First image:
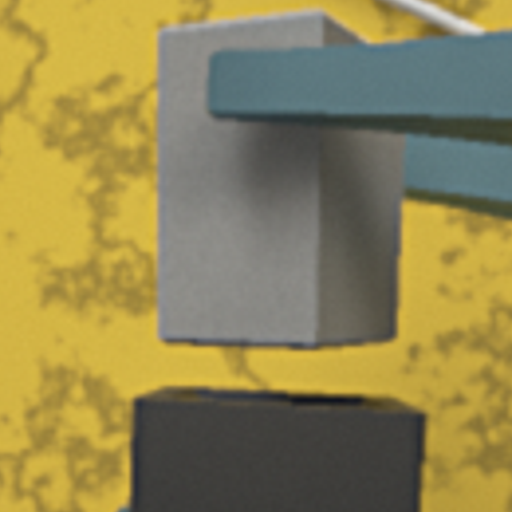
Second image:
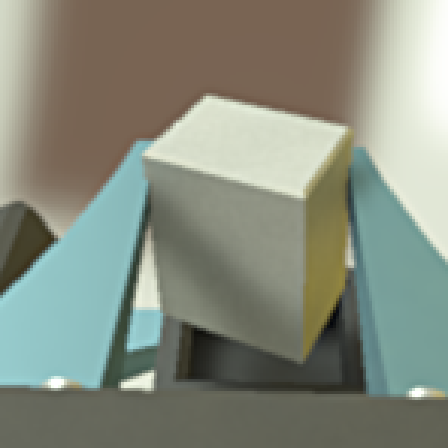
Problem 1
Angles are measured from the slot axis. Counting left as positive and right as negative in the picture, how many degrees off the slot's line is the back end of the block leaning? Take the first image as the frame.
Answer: 2°
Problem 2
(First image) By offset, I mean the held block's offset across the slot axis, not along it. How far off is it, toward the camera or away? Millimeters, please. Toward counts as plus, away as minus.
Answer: +3.0 mm
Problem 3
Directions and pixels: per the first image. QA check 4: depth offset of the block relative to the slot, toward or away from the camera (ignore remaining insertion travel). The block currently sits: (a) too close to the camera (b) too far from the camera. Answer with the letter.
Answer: a
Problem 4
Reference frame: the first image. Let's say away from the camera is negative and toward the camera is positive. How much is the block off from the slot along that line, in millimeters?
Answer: +3.0 mm
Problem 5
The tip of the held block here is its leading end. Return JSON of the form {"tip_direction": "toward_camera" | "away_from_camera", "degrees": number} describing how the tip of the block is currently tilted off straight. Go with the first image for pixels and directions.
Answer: {"tip_direction": "away_from_camera", "degrees": 3}
